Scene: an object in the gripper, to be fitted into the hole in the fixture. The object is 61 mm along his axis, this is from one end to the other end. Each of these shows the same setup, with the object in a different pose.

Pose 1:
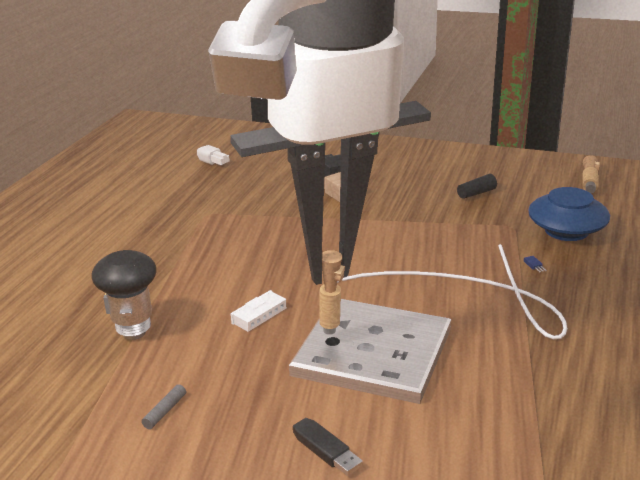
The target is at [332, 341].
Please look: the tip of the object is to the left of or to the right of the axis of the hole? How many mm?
left, 1.9 mm
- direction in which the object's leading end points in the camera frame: [-0.01, 0.83, 0.56]

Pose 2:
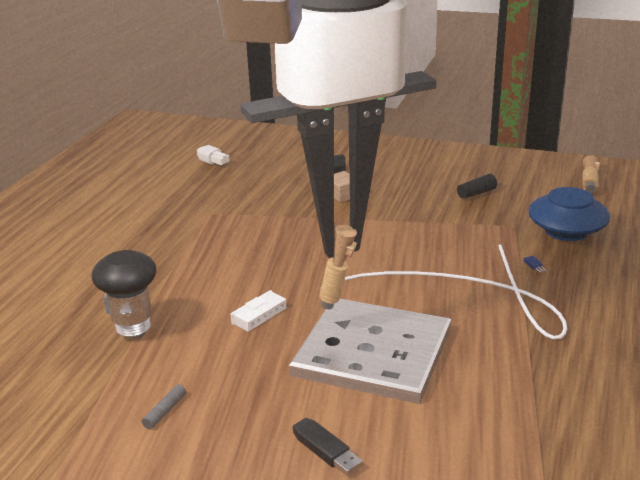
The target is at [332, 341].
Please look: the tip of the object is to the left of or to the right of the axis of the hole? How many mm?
left, 2.8 mm
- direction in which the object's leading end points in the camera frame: [-0.19, 0.82, 0.53]

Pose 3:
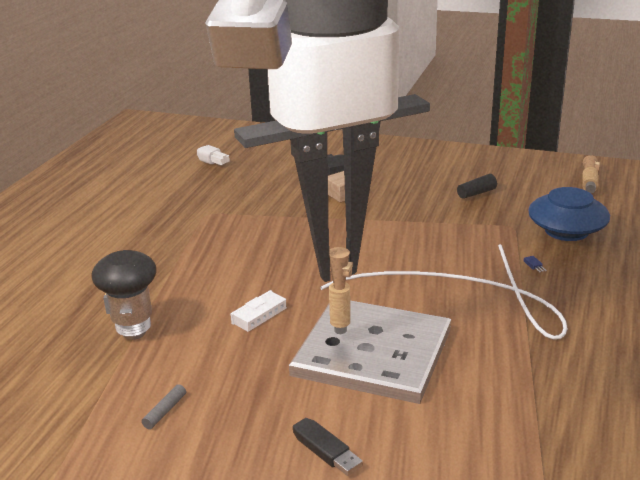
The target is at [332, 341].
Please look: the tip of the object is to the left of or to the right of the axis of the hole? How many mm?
right, 5.6 mm
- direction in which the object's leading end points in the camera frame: [0.03, 0.87, 0.49]

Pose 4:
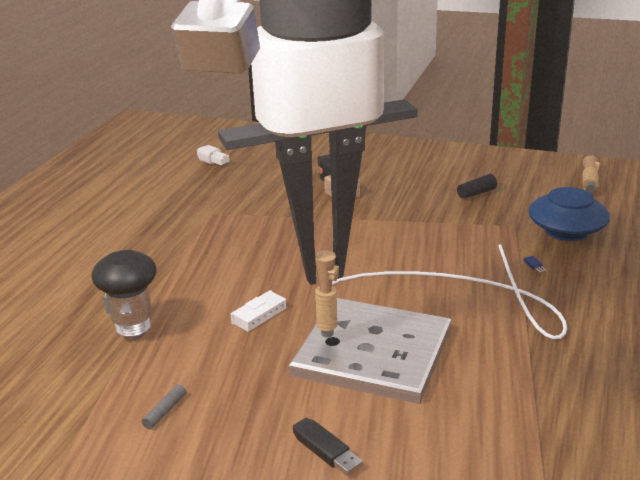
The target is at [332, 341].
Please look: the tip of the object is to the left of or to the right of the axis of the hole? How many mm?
left, 3.4 mm
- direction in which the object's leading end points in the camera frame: [0.03, 0.87, 0.49]

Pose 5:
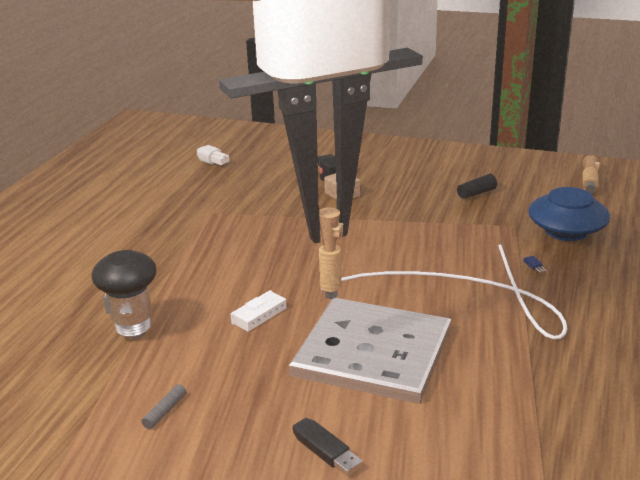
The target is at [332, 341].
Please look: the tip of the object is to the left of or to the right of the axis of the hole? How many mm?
0.0 mm
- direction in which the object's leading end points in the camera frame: [0.03, 0.87, 0.49]

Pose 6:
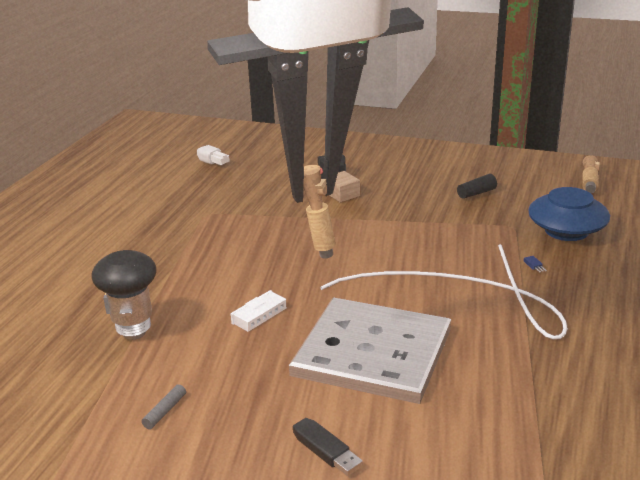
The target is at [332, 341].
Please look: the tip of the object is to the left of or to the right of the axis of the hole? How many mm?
left, 2.0 mm
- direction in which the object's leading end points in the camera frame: [0.18, 0.85, 0.49]

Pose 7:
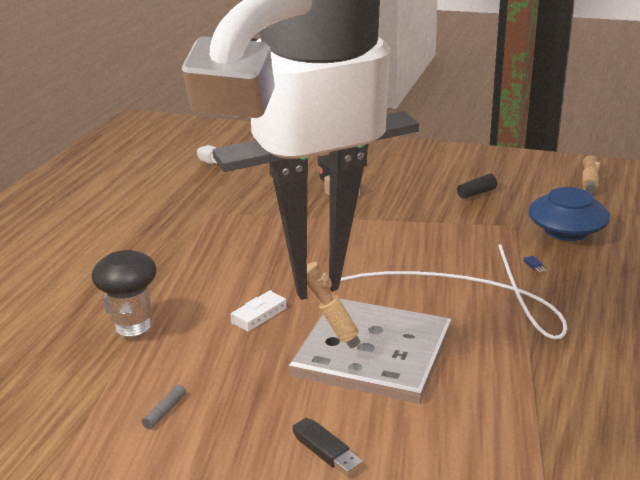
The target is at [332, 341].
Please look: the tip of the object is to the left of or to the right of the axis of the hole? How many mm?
right, 14.7 mm
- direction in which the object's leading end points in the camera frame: [0.50, 0.82, 0.30]

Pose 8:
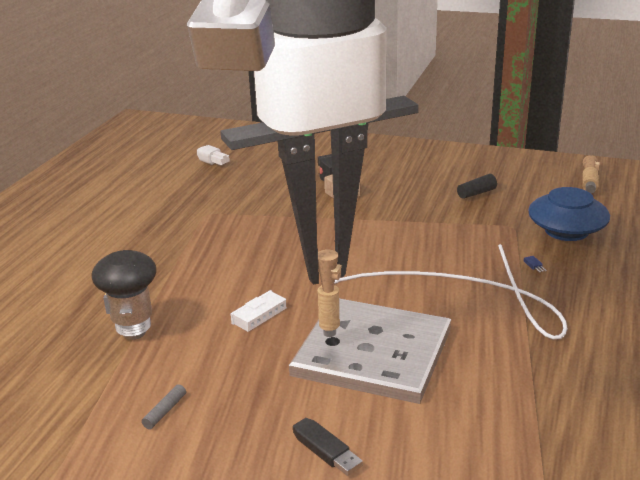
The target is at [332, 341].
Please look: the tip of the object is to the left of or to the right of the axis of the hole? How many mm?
left, 1.8 mm
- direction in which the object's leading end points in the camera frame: [0.03, 0.87, 0.49]
